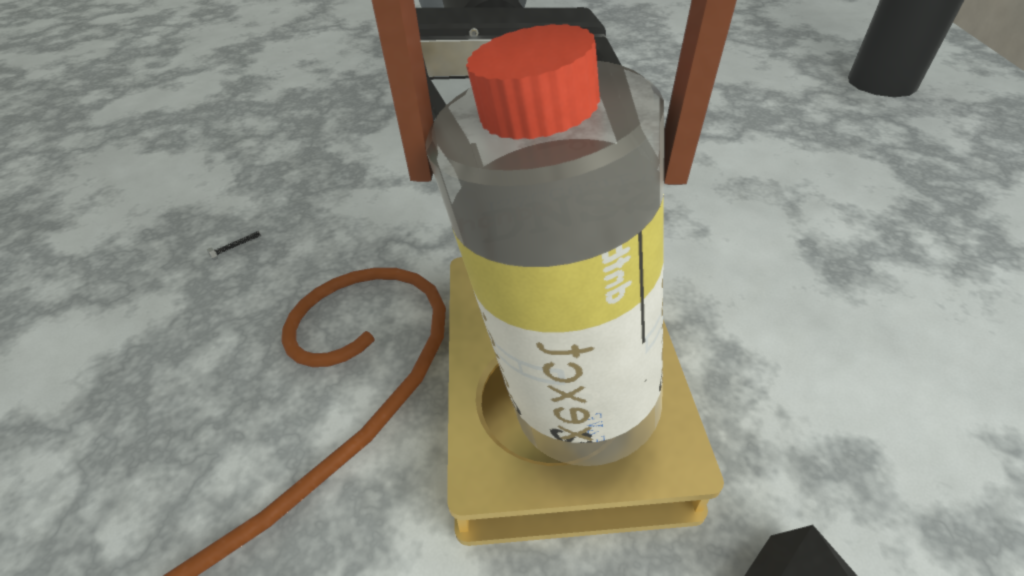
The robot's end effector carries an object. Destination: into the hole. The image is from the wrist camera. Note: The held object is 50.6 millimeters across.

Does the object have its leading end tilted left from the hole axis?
no

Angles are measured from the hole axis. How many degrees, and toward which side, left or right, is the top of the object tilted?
10 degrees, left

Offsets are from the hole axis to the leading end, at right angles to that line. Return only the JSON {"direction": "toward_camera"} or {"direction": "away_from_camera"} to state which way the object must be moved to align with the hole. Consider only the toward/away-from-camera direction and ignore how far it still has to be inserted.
{"direction": "away_from_camera"}

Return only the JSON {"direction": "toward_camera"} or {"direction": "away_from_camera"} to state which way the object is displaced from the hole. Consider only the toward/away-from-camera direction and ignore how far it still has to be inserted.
{"direction": "toward_camera"}
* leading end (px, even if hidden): (587, 401)
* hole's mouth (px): (550, 395)
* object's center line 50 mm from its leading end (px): (571, 303)
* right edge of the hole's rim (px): (621, 403)
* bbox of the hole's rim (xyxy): [481, 341, 621, 460]
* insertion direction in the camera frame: [0.02, 0.71, 0.70]
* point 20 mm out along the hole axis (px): (552, 362)
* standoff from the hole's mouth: 10 mm
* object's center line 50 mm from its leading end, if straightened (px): (600, 302)
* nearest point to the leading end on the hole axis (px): (551, 379)
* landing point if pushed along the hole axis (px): (585, 416)
